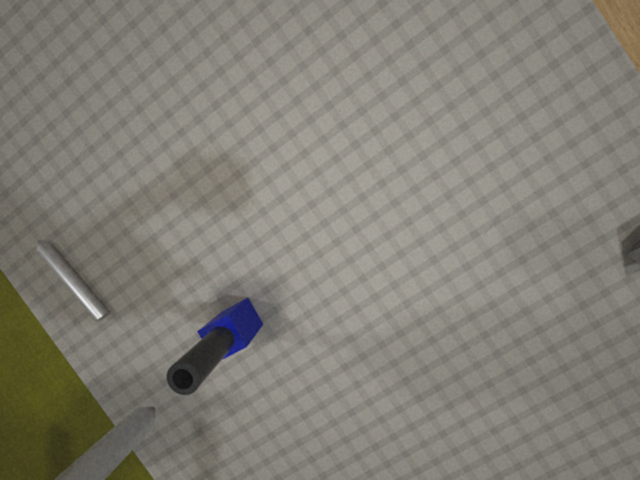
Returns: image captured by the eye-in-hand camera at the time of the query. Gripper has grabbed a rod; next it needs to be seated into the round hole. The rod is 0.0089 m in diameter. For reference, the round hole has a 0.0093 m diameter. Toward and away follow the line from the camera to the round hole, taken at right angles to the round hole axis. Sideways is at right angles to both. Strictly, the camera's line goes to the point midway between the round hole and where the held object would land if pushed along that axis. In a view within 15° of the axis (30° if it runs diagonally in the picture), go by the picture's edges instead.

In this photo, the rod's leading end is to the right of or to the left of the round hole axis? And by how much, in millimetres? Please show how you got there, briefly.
Tip at (151, 411), round hole at (182, 379)
Gap along the axis ≈ 19.4 mm
Pushed straight in, it lands at (182, 379)
Its miss has a component of 0.2 px right
Scale that way ≈ 2.36 px/mm
Offset = 0.2 / 2.36 = 0.1 mm
So: 0.1 mm right

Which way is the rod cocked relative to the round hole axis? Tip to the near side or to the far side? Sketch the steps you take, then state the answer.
If it were straight, the rod would be seen about 48° from end-on
It's seen about 41° from end-on
Its rear end leans 48 - 41 = 7° to the near side, so its tip points to the far side
So: far side
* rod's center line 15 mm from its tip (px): (120, 440)
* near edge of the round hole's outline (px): (189, 372)
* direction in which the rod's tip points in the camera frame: [0.02, 0.01, 1.00]
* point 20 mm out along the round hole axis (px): (150, 412)
